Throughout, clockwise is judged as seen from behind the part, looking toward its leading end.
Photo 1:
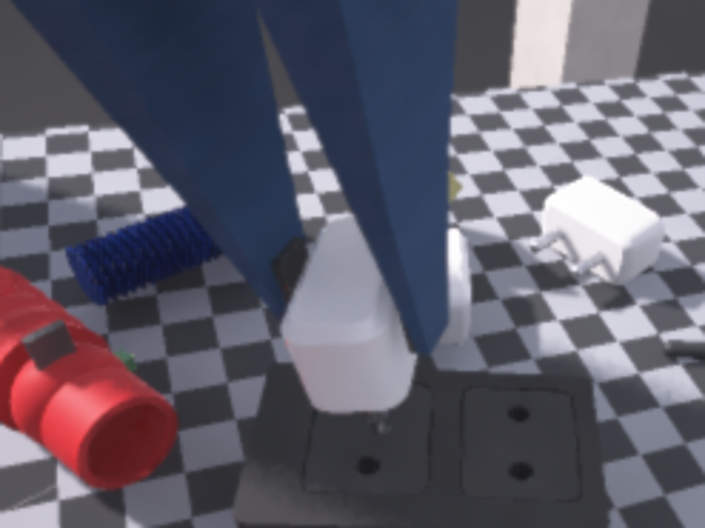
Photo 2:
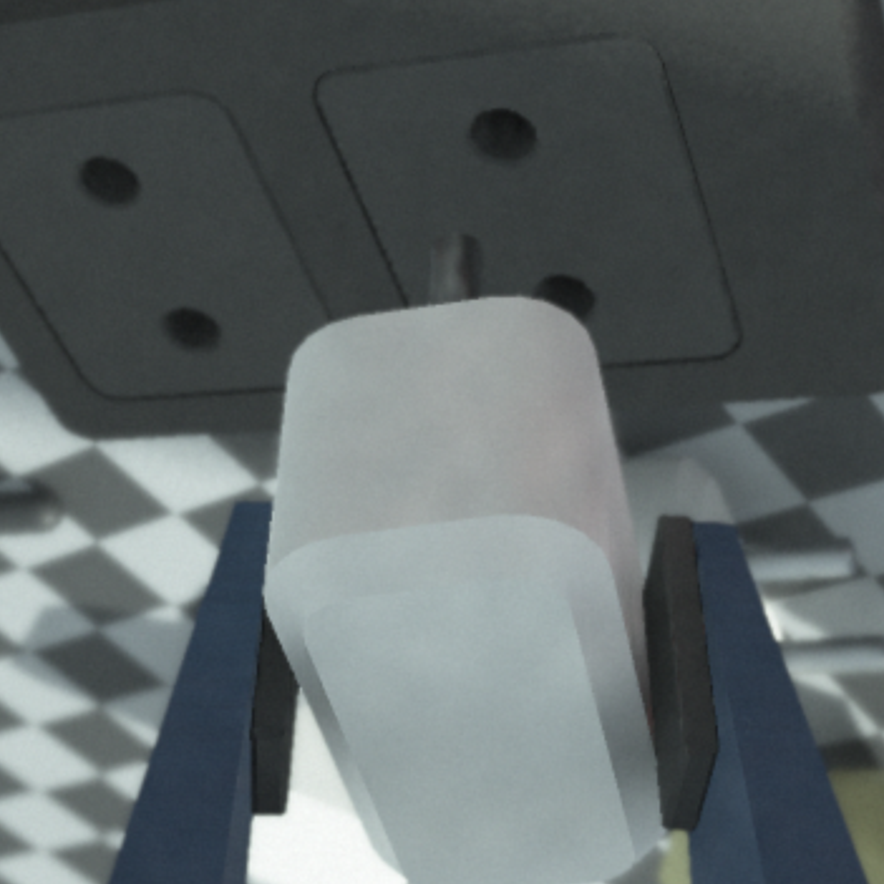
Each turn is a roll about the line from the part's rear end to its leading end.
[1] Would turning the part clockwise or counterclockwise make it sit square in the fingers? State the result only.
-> Clockwise
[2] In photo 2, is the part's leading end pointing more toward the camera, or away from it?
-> Away
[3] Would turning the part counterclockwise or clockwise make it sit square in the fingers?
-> Clockwise
